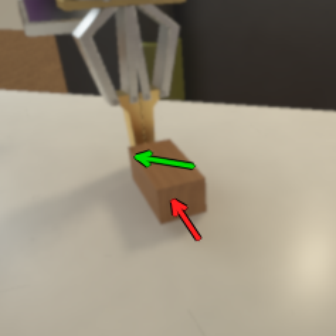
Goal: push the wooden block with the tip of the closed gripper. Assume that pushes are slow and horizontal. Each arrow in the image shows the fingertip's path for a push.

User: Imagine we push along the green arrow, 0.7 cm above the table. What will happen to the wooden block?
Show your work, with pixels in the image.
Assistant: The push goes from [192, 166] to [137, 157].
In the image, it goes mostly left.
The center of mass is at [165, 178]. Projected to the push's height, it's at [166, 186].
The push's line passes above the center of mass.
Pushing left, above the center of mass, turns it counterclockwise.
Answer: It slides, and turns counterclockwise by about 25° (seen from above).
